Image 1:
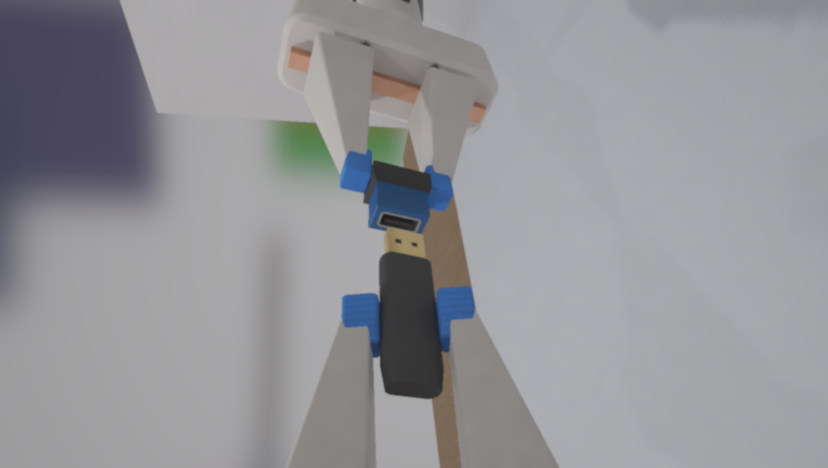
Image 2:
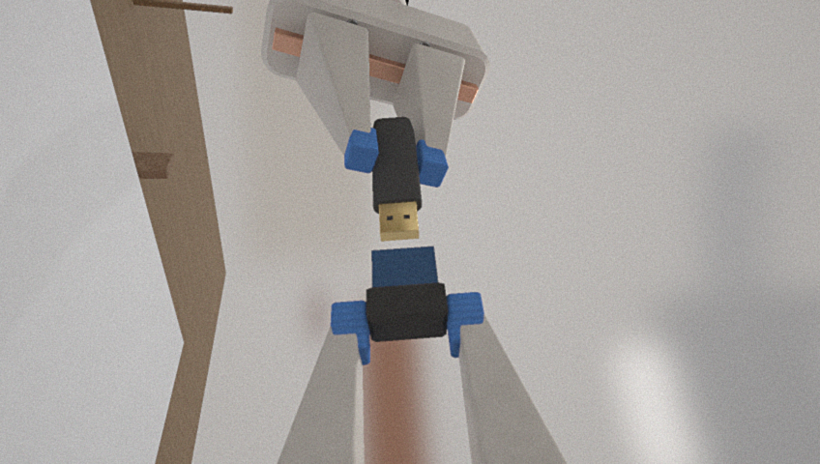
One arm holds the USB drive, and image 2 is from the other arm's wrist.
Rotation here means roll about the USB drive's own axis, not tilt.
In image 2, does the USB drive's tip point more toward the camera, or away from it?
Toward
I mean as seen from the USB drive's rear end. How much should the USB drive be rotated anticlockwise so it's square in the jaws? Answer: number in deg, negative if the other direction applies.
21.9
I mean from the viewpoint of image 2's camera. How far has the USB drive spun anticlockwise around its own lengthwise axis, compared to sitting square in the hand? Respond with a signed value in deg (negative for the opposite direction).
21.9
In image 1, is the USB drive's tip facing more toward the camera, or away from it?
Away
